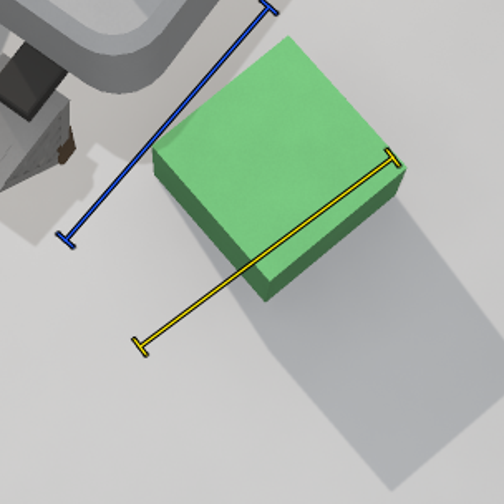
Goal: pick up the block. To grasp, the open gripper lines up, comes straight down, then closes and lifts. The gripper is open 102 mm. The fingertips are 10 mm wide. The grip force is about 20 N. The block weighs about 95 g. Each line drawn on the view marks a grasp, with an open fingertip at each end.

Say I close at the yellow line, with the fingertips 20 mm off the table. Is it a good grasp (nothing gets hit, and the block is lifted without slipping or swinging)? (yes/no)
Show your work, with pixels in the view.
Open fingertips: [140, 346] and [392, 157]
Way in: clear.
The fingers overlap it by 12 mm from their tips.
Width at the pads: 57 mm
Once gripped, the pads press on it about 5° from head-on.
Weight: about 95 g
Center of mass: [276, 171], 20 mm horizontally from the middle of where it's gripped
The pads can hold that.
Answer: yes
